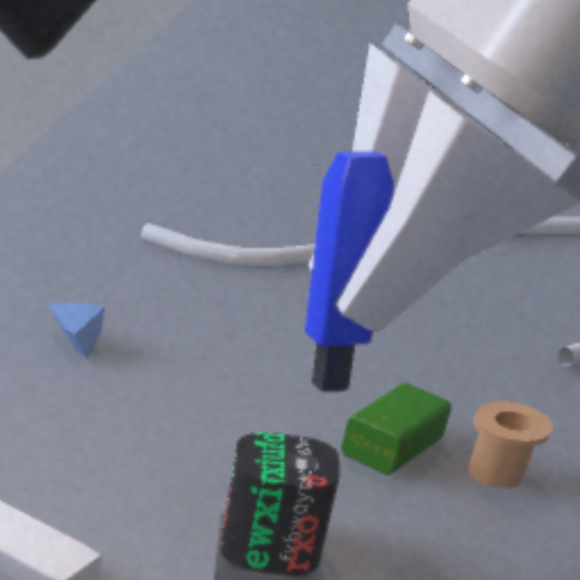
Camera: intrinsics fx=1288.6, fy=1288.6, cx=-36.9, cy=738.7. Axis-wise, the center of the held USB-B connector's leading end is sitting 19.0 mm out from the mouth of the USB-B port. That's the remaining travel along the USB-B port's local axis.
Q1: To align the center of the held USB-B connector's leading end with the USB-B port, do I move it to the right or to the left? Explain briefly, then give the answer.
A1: Leading end at x=330, y=387, USB-B port at x=302, y=461
Gap along the axis ≈ 19.0 mm
Pushed straight in, it lands at x=315, y=458
Its miss has a component of 12.2 px to the right
Scale that way ≈ 3.99 px/mm
Offset = 12.2 / 3.99 = 3.1 mm
=> left

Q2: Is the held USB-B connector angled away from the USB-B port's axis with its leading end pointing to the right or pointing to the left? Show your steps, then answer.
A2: Leading end at x=330, y=387
50 mm back along its center line: x=359, y=170
If it were straight, that would be at x=377, y=174
The difference has a component of 18.4 px to the left
At about 4.53 px/mm, that's 18.4 / 4.53 = 4.1 mm
Its tail end leans asin(4.1 / 50) = 5° that way, so its leading end points to the right
=> right

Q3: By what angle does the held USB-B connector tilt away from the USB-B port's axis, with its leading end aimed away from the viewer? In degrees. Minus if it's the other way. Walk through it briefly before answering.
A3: If it were straight, the held USB-B connector would be seen about 70° from end-on
It's seen about 74° from end-on
Its tail end leans 74 - 70 = 4° away from the viewer, so its leading end points toward the viewer
=> -4

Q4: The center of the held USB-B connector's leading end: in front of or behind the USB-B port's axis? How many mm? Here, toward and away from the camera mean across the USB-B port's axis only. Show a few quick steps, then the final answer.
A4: Leading end at x=330, y=387, USB-B port at x=302, y=461
Gap along the axis ≈ 19.0 mm
Pushed straight in, it lands at x=315, y=458
Its miss has a component of 5.0 px away from the viewer
Scale that way ≈ 1.6 px/mm
Offset = 5.0 / 1.6 = 3.1 mm
=> 3.1 mm behind

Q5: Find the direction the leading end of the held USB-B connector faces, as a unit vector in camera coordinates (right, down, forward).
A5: [0.02, 0.85, 0.53]

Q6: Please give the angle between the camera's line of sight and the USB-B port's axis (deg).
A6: 66
